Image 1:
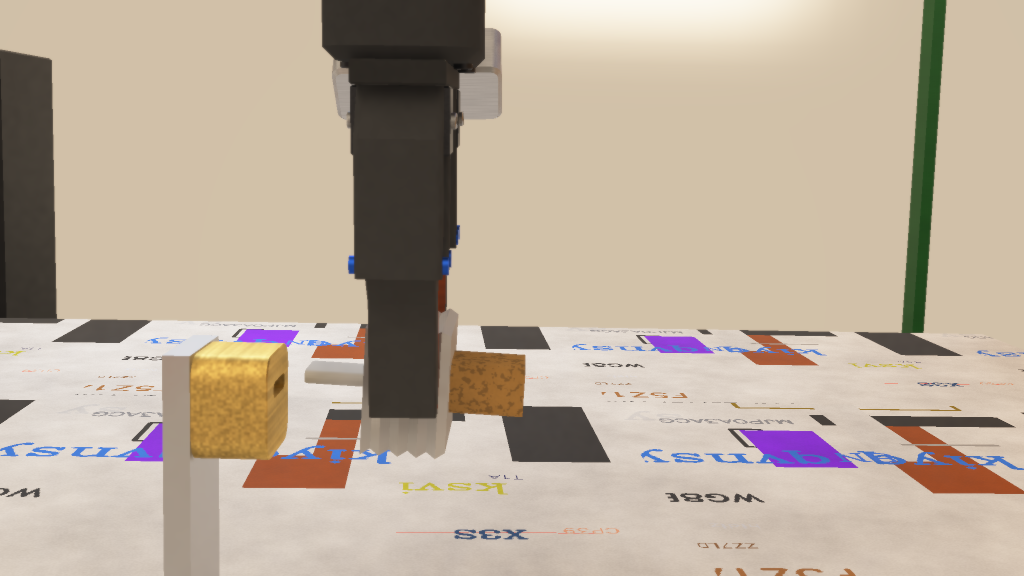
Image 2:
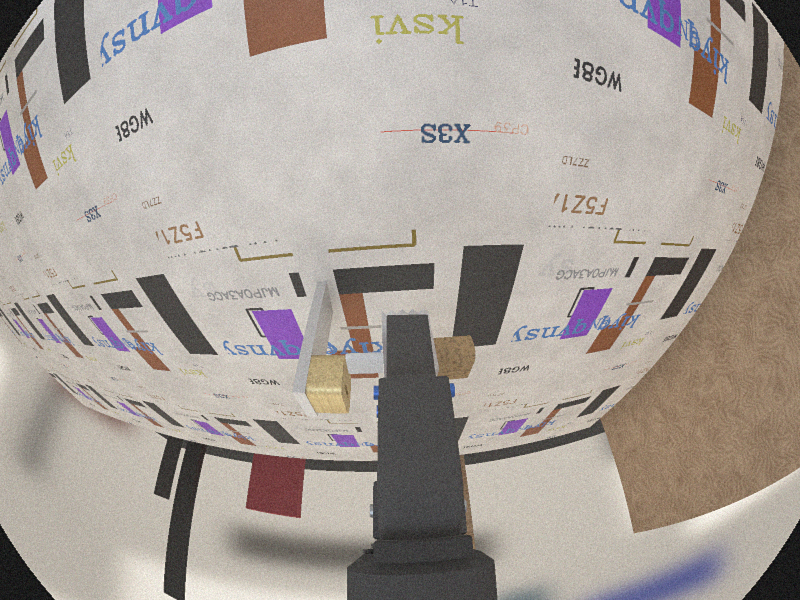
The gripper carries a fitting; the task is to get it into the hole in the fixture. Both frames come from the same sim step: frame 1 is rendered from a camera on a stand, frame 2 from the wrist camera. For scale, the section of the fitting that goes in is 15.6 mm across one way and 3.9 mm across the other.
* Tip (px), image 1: [308, 371]
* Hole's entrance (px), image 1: [279, 385]
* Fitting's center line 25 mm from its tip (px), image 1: [397, 377]
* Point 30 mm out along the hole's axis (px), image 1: [394, 387]
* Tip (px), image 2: [347, 364]
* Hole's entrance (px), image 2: [346, 389]
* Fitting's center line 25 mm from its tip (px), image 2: [398, 362]
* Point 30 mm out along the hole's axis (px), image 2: [400, 389]
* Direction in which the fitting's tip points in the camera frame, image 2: [-1.00, 0.03, -0.07]
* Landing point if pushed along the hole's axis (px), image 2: [339, 363]
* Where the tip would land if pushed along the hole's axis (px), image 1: [295, 371]

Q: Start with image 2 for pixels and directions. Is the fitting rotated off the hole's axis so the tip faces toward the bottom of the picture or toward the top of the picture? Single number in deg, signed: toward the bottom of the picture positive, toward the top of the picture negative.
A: +1

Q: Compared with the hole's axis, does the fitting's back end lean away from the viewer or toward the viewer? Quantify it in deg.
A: Away, 2 degrees

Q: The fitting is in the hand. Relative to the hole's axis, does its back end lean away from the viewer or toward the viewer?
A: Away

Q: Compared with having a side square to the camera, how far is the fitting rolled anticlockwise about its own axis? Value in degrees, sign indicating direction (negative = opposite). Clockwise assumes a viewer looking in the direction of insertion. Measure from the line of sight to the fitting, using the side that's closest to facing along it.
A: -33

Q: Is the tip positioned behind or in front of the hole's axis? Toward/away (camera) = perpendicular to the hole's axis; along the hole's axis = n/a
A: In front

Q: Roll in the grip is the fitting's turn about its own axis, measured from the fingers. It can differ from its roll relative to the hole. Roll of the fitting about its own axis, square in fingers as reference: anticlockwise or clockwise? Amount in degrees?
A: 0 degrees

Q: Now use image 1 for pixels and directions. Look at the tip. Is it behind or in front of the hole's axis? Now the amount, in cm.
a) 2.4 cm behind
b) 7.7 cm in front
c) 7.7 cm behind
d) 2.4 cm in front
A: a

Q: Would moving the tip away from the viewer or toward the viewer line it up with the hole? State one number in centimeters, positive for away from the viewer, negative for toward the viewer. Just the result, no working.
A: -2.4

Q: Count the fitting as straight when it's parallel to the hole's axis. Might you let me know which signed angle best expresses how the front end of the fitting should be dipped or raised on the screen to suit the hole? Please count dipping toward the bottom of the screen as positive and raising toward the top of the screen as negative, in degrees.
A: +2°

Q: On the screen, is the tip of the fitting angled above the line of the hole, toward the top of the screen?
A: Yes
